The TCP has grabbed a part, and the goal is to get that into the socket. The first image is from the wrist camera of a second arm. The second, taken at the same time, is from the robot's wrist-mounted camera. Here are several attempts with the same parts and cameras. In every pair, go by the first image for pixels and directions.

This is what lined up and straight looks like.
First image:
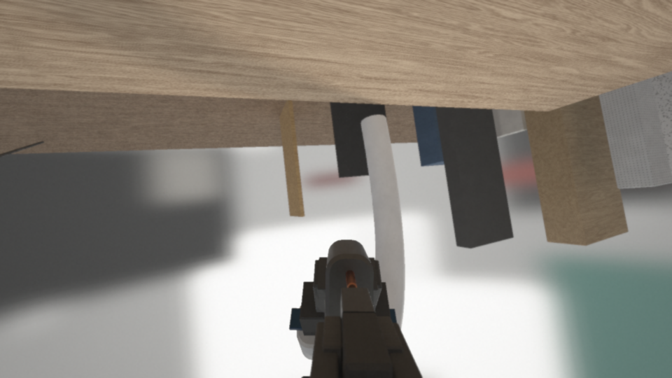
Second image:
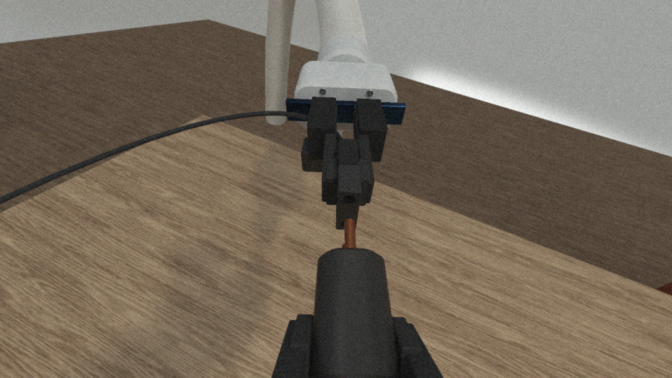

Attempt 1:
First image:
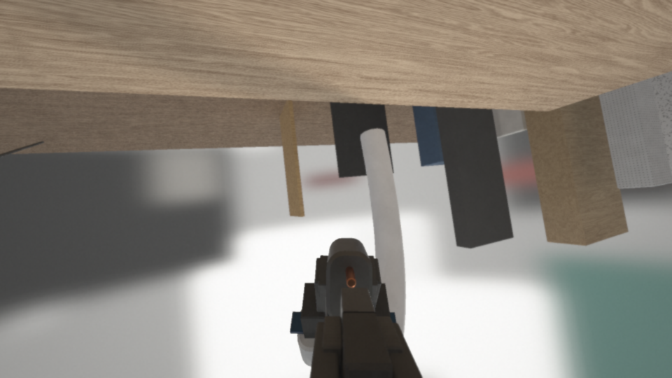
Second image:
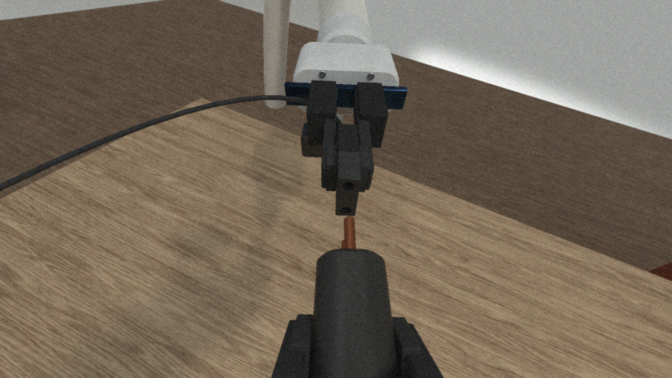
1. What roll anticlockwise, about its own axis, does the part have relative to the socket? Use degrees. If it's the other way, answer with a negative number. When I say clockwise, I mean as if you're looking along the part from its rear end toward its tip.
0
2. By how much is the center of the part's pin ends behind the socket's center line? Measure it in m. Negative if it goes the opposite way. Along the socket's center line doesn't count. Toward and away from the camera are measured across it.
0.0000
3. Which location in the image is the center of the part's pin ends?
(351, 304)
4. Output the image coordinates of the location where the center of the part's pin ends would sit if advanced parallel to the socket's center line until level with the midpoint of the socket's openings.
(354, 326)

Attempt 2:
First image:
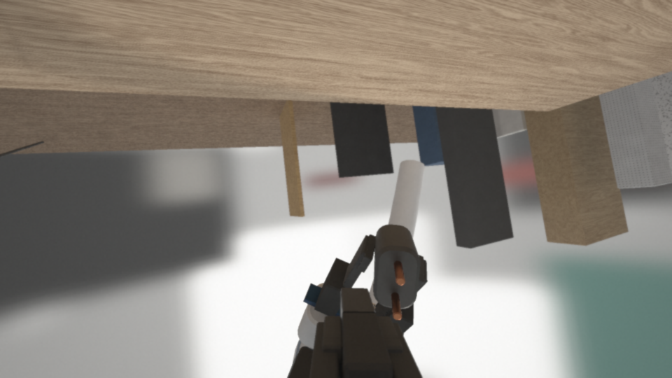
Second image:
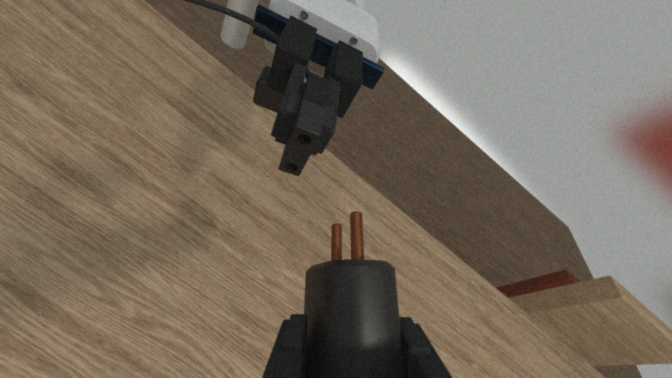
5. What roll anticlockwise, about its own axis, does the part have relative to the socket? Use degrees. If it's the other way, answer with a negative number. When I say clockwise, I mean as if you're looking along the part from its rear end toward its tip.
2
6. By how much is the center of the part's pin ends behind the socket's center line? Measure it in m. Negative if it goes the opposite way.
0.0092
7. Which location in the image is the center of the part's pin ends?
(399, 299)
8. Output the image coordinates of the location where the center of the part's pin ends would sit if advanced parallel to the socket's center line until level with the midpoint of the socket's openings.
(416, 330)

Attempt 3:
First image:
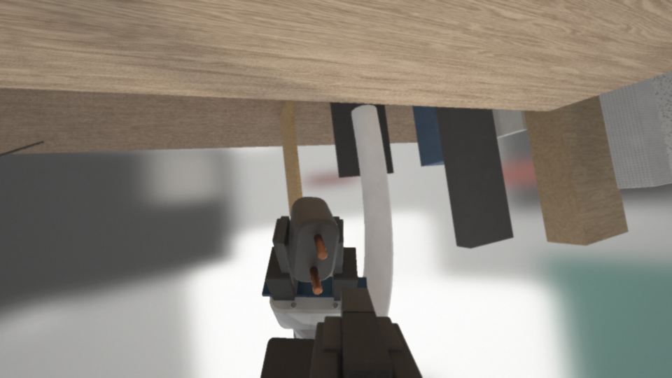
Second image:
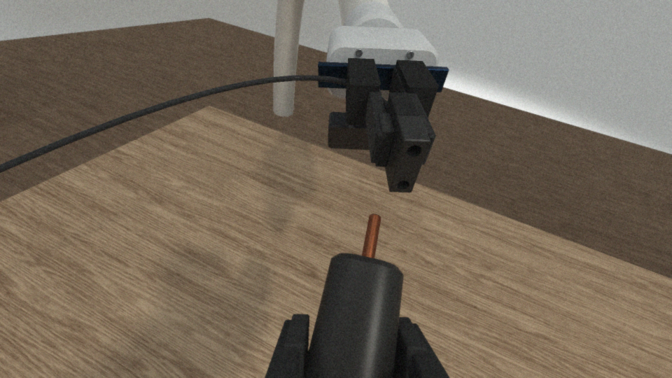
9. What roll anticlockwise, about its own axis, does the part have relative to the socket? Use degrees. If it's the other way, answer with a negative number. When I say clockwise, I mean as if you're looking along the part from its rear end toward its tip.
6
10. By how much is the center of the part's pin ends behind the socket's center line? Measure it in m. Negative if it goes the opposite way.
-0.0129
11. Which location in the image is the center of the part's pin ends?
(320, 273)
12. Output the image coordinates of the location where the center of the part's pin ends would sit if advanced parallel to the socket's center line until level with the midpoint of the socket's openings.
(317, 292)
